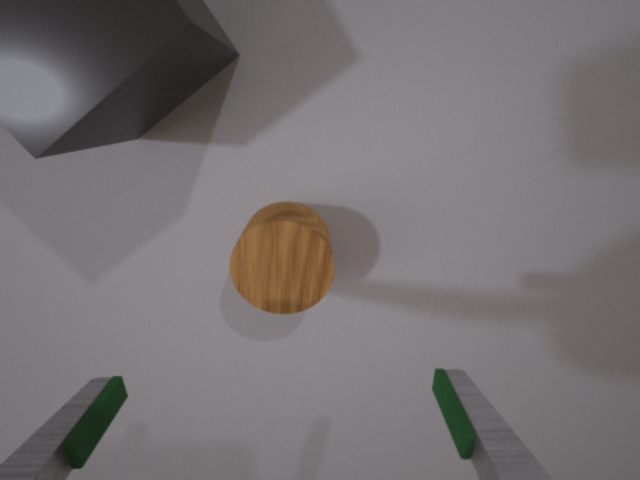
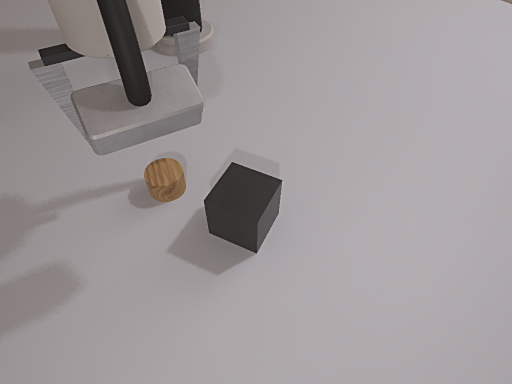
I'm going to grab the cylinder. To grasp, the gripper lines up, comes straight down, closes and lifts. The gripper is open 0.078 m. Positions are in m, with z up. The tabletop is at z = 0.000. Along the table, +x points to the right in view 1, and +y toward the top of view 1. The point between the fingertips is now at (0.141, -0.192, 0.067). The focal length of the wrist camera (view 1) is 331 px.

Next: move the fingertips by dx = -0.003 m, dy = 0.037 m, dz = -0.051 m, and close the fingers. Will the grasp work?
No.

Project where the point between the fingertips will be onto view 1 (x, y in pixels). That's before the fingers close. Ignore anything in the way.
(280, 191)

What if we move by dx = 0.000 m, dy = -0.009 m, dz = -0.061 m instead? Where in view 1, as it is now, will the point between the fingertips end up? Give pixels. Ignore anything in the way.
(294, 288)

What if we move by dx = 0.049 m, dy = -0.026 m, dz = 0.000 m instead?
(455, 448)

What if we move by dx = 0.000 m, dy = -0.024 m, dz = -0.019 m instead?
(288, 393)

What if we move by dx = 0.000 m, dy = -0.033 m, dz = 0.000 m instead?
(286, 467)

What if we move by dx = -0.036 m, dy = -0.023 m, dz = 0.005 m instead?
(146, 464)

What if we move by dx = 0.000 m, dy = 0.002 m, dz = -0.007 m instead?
(282, 357)

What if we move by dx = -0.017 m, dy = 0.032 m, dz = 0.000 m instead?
(196, 270)

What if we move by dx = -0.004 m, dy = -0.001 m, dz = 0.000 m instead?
(263, 386)
